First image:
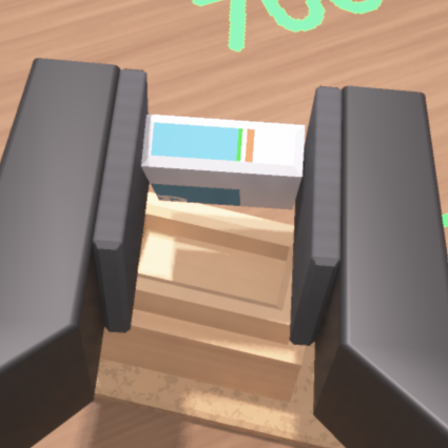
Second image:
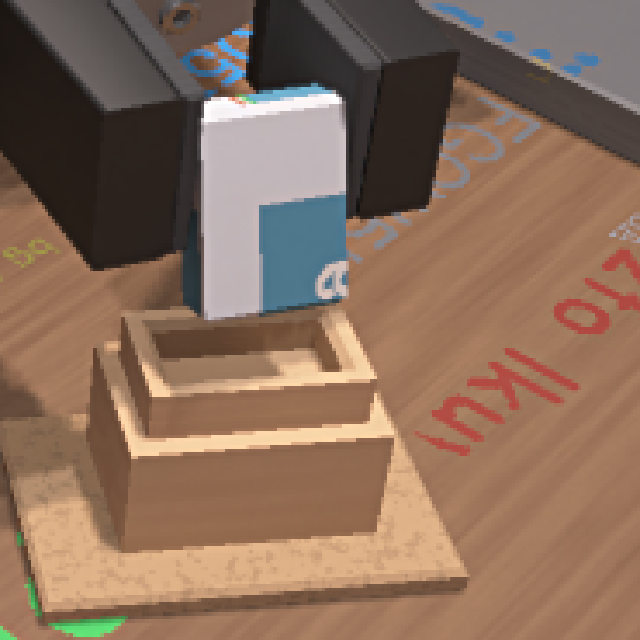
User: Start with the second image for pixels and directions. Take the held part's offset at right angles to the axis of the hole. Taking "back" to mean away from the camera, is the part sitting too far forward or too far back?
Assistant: too far forward
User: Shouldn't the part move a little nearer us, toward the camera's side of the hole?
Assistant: No
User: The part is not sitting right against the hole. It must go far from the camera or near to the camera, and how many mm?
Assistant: Far from the camera, by 4.4 mm.
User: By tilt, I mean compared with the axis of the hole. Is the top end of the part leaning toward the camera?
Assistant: No
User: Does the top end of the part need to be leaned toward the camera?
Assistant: Yes
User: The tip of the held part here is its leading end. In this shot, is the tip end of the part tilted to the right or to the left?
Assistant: It's tilted to the right.
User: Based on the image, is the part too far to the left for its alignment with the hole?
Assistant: No
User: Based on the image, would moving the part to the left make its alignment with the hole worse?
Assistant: No
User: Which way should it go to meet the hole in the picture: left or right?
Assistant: Left
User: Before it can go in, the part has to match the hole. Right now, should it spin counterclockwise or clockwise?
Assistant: clockwise
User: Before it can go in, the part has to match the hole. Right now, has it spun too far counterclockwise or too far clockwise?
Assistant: counterclockwise
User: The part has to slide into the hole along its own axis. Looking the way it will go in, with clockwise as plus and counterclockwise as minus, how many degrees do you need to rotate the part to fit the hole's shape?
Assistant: +10°
